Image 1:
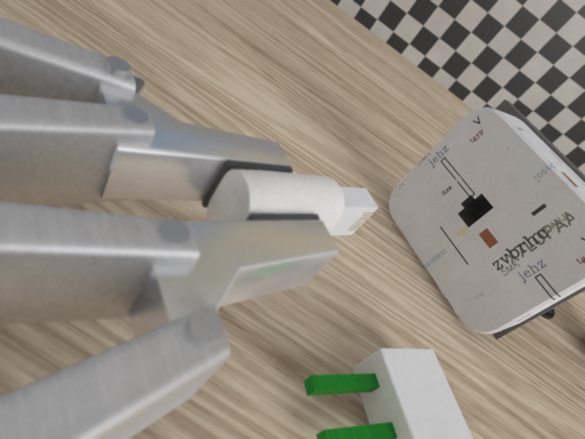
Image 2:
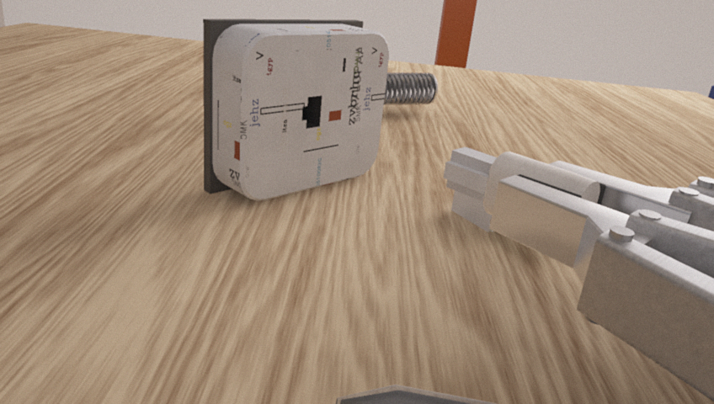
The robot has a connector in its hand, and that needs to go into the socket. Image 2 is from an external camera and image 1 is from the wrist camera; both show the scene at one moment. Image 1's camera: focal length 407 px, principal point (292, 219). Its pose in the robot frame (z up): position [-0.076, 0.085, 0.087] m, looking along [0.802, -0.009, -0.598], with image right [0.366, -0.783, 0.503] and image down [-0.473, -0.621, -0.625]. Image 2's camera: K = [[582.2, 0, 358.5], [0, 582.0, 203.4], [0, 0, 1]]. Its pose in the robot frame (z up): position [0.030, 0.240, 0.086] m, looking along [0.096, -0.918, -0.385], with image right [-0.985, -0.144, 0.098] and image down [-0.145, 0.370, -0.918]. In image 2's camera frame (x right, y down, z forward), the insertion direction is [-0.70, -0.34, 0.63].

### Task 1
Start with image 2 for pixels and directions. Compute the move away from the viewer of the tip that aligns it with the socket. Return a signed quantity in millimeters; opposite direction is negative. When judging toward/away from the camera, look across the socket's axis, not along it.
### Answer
-1
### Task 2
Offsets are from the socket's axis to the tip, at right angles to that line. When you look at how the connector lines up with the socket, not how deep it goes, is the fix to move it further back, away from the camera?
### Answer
No
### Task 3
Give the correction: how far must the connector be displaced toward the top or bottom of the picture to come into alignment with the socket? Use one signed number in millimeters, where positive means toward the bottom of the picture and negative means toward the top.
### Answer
-1 mm
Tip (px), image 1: (359, 211)
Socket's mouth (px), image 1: (475, 210)
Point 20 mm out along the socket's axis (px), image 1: (447, 210)
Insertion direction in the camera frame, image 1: [0.76, 0.00, 0.65]
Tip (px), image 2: (455, 166)
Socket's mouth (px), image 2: (314, 112)
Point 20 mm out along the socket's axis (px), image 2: (351, 125)
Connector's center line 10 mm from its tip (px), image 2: (482, 177)
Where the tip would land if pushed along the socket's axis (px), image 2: (314, 114)
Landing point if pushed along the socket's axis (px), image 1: (473, 213)
